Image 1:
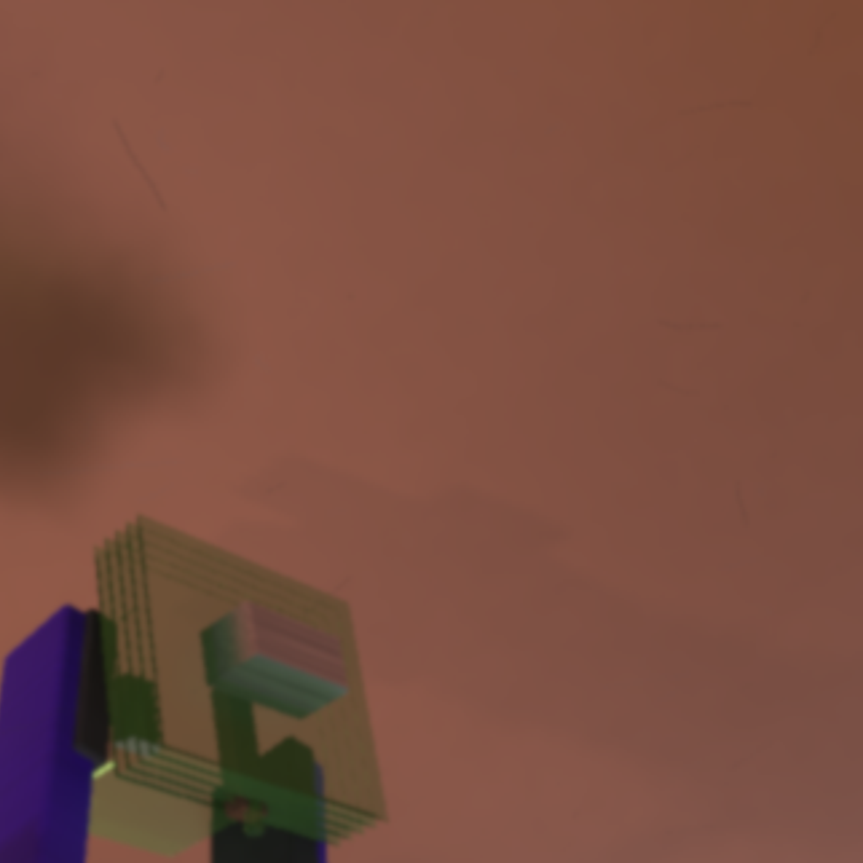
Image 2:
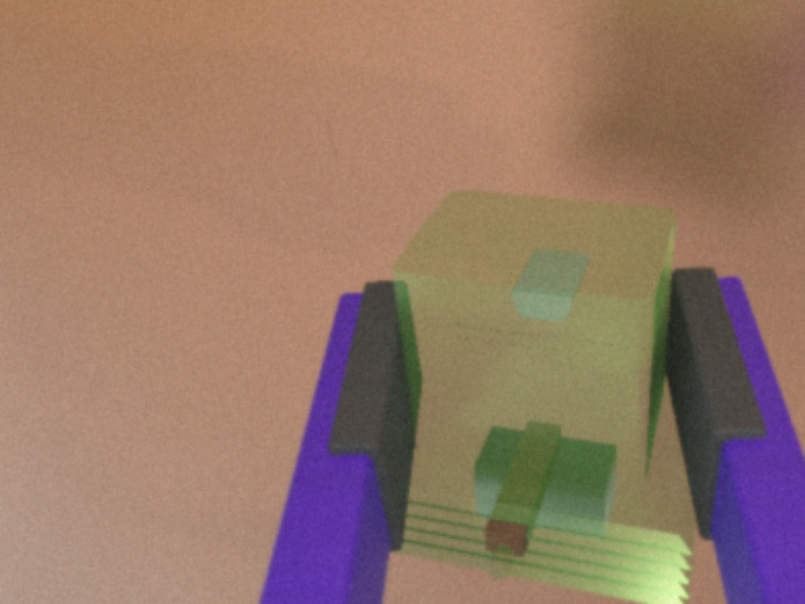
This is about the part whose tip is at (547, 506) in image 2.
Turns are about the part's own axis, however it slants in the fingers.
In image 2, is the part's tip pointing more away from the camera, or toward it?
Away
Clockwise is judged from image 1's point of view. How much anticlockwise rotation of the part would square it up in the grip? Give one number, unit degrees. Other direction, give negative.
-15
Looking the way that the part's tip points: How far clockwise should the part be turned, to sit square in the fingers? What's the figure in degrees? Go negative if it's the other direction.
-15
